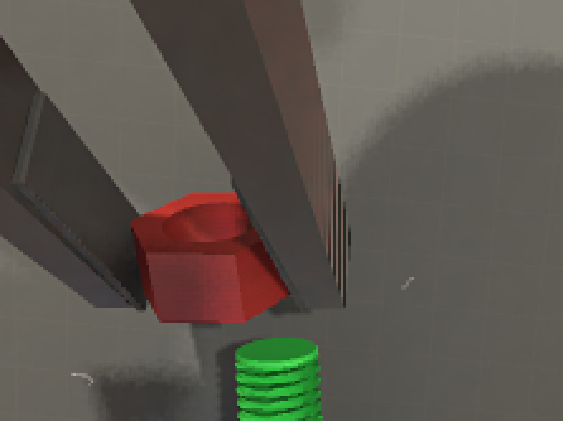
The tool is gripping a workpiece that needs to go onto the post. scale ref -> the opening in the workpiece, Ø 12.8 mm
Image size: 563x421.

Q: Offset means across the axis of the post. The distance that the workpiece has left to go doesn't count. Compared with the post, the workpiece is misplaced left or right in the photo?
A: Left
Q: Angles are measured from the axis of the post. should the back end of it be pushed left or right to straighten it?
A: right
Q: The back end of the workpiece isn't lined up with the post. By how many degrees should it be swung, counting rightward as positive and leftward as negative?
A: +4°
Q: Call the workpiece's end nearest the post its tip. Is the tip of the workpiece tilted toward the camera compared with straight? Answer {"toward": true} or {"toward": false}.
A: {"toward": false}
